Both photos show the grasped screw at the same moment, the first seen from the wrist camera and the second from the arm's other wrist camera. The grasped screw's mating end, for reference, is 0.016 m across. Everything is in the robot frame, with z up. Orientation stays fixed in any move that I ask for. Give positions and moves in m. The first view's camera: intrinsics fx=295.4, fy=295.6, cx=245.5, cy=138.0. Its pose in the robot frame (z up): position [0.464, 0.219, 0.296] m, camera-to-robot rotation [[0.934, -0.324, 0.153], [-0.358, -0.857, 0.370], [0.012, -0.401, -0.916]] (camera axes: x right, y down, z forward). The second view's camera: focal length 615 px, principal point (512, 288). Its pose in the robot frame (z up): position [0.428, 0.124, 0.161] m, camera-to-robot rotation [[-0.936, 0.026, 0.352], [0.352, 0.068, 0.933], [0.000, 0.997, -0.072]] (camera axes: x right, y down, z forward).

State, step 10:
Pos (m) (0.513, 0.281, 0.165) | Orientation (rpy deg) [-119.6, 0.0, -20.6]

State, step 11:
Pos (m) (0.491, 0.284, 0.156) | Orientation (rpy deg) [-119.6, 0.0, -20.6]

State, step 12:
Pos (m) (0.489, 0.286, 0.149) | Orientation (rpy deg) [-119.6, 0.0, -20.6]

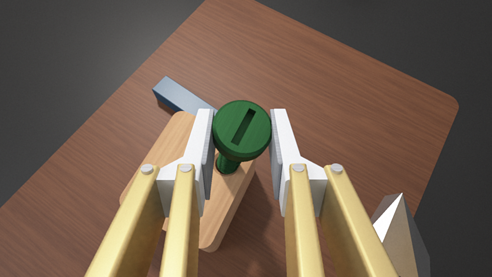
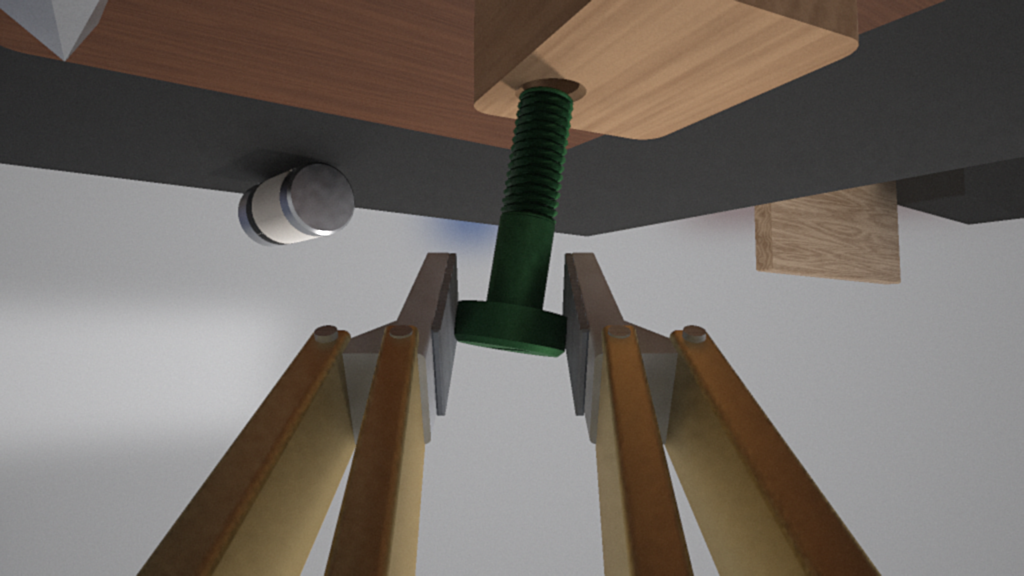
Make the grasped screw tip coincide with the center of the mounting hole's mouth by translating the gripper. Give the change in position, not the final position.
(-0.001, 0.002, -0.002)
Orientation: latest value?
[-119.6, 0.0, -20.6]
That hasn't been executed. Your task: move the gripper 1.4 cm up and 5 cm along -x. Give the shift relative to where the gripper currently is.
(-0.050, 0.000, 0.014)
